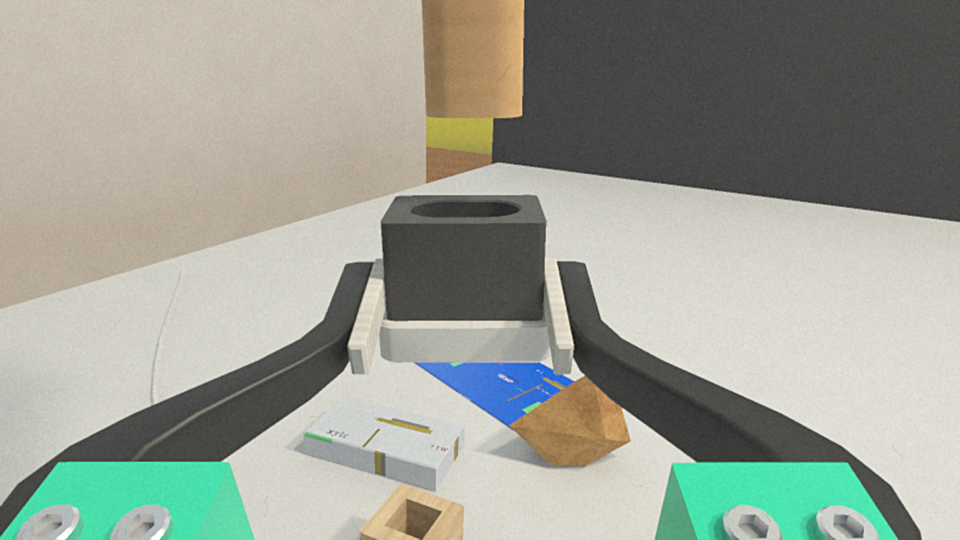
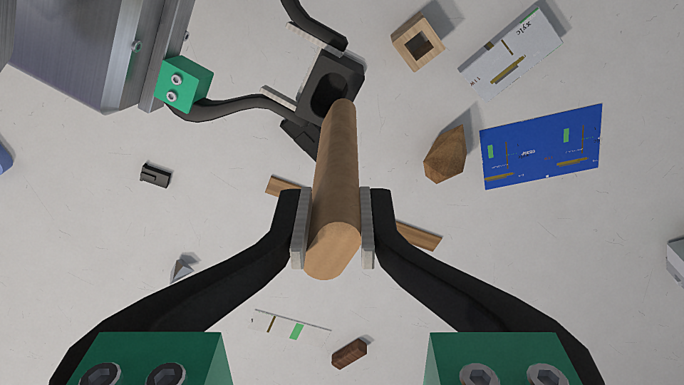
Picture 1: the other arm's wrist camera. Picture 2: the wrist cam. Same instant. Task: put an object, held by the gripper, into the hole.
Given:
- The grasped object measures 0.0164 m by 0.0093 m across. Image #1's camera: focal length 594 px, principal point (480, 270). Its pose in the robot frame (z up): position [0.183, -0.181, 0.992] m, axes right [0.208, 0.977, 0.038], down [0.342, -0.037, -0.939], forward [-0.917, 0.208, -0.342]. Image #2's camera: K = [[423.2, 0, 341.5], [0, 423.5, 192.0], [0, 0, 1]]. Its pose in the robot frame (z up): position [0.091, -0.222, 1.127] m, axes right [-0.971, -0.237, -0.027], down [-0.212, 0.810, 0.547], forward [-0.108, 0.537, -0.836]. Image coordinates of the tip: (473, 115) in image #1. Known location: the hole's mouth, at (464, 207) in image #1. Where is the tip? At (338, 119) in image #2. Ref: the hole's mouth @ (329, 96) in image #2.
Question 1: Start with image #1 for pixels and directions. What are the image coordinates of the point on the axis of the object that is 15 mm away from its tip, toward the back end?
(472, 19)
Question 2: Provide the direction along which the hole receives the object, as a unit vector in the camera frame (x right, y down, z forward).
[0.01, 0.94, 0.35]
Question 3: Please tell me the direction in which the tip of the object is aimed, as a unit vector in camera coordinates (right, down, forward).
[0.01, 0.94, 0.35]
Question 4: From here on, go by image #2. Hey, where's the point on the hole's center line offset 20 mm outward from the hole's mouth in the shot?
(326, 114)
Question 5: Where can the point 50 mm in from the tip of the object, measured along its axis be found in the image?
(334, 187)
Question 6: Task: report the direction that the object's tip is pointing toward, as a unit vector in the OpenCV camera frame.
[0.01, -0.51, 0.86]
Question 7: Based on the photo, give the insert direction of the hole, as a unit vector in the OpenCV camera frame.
[0.01, -0.51, 0.86]
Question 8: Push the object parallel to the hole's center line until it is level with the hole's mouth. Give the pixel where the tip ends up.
(339, 105)
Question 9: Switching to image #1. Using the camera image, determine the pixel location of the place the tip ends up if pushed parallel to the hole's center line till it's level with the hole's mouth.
(474, 200)
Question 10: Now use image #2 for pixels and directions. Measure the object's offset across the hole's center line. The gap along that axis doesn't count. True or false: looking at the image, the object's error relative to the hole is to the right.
True
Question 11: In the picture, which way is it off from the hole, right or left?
right
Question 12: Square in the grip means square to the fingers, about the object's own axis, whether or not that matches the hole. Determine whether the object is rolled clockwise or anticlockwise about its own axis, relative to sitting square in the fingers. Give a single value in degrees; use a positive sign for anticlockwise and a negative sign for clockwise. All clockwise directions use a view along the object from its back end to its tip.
-29
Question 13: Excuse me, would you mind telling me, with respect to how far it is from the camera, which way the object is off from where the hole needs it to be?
Too far from the camera
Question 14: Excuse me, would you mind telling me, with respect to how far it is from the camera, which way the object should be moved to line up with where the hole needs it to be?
Nearer the camera
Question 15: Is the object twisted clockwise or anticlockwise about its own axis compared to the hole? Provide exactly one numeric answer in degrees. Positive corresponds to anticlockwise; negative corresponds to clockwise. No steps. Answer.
-2
